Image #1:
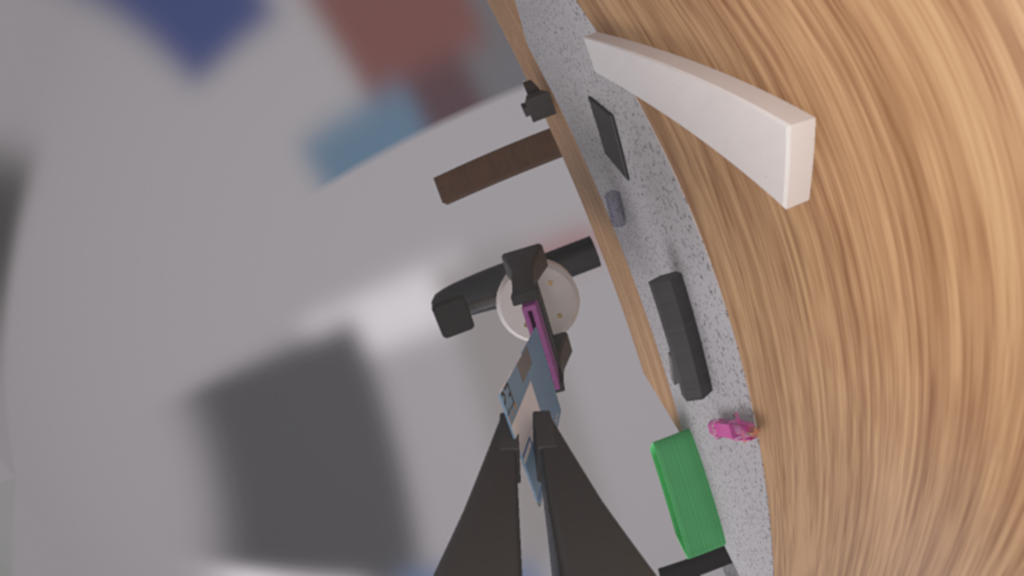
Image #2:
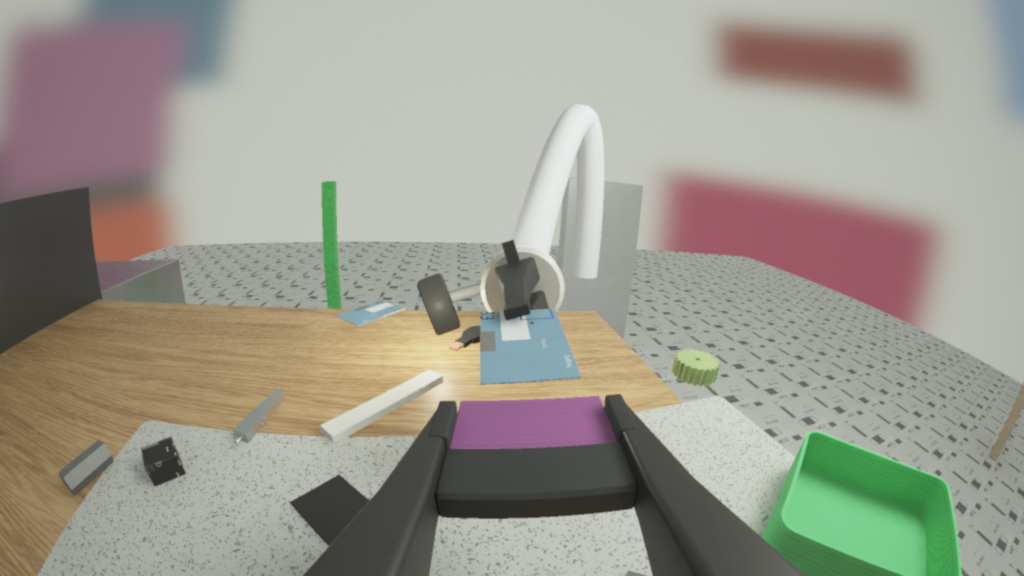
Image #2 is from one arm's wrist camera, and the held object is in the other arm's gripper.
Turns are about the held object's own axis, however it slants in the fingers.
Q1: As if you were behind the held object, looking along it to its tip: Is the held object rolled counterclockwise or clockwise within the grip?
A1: counterclockwise
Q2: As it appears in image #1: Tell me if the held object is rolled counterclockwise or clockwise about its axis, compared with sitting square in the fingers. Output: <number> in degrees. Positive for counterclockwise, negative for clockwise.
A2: 15
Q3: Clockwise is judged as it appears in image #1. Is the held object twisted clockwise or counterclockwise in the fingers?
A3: counterclockwise
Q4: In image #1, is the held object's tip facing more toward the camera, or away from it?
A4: away
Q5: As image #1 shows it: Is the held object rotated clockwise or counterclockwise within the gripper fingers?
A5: counterclockwise
